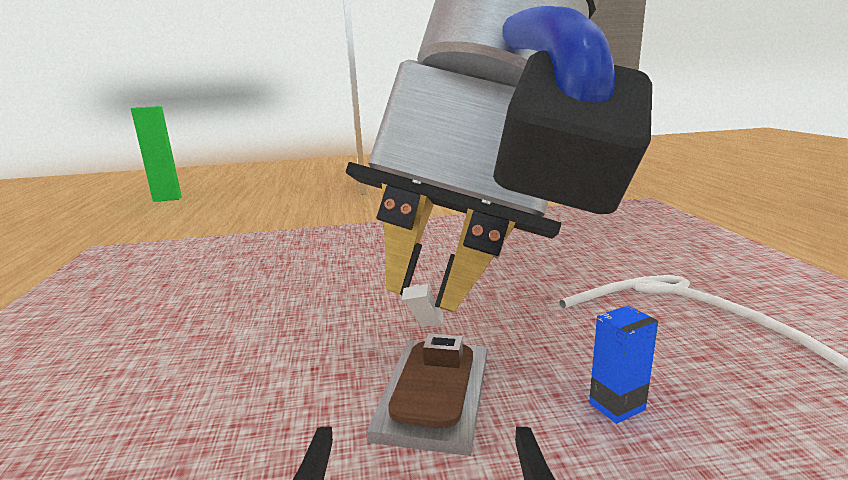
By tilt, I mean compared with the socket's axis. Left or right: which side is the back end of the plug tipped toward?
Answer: Left
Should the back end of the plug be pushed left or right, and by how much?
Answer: Right, 20°
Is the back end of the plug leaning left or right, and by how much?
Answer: Left, 20°
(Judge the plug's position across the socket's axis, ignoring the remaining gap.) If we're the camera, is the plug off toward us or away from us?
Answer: away from us
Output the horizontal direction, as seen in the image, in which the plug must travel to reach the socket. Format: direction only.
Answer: right
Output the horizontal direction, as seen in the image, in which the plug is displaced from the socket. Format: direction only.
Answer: left
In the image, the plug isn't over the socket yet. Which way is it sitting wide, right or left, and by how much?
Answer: Left, 4.8 mm
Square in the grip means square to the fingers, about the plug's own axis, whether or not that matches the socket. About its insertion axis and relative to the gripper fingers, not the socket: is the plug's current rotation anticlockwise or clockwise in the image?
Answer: anticlockwise
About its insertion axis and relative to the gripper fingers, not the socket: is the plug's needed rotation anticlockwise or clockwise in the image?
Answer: clockwise
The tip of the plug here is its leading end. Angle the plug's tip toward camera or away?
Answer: toward
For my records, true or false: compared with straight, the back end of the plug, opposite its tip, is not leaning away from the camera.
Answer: True
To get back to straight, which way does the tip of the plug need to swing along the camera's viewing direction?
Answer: Toward the camera
